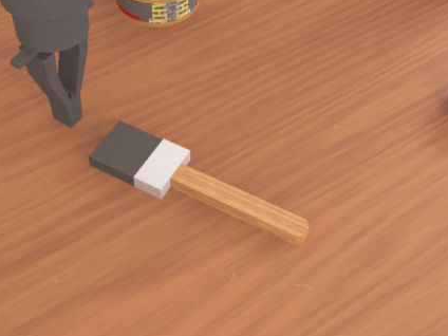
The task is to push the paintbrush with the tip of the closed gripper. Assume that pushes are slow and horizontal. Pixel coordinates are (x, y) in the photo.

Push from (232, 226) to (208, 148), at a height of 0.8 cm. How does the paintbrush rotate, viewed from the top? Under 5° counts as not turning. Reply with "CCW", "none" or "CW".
CCW
